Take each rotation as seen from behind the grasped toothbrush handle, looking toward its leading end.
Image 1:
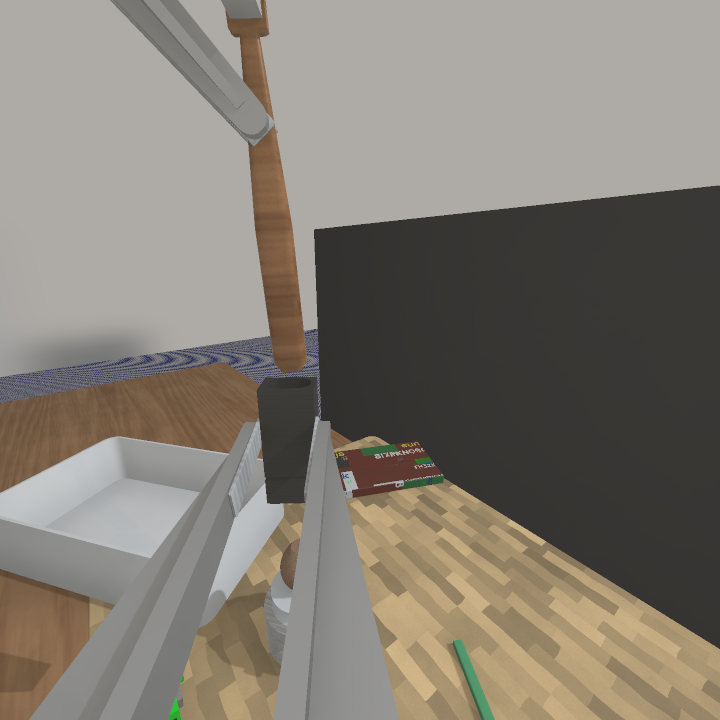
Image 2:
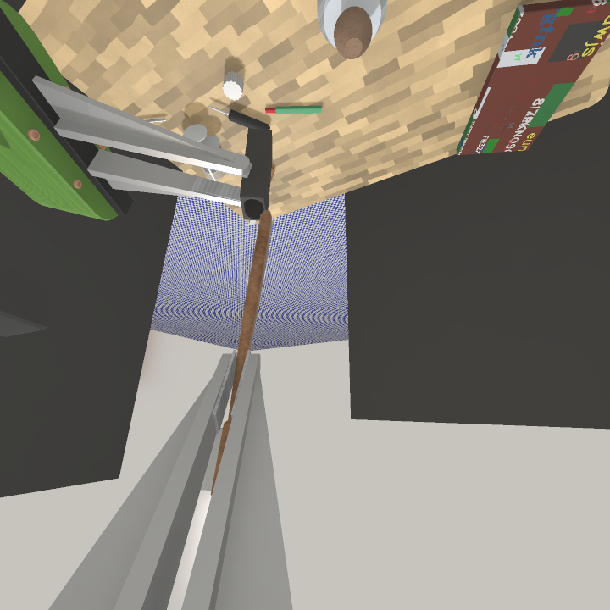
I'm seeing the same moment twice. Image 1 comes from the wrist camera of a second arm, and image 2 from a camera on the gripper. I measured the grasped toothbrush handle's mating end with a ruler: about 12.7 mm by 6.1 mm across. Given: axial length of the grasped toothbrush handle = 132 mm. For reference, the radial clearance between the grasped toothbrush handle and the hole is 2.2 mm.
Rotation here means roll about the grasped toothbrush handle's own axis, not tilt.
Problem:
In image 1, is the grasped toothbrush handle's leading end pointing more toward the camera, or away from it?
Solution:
away
